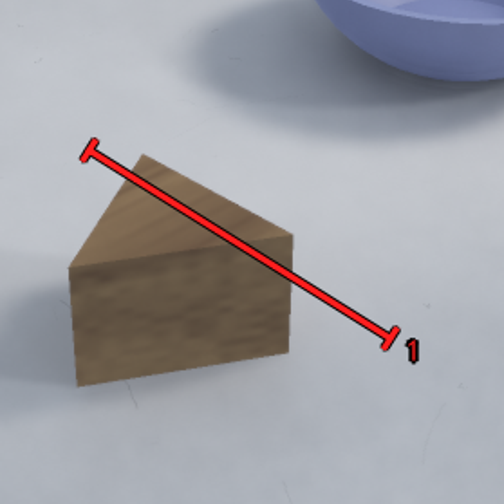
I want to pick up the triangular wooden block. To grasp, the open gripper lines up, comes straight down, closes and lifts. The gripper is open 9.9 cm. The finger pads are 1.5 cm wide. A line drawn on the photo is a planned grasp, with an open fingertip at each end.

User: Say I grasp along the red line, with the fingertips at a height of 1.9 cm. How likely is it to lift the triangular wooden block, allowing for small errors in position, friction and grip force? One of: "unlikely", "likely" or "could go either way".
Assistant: likely
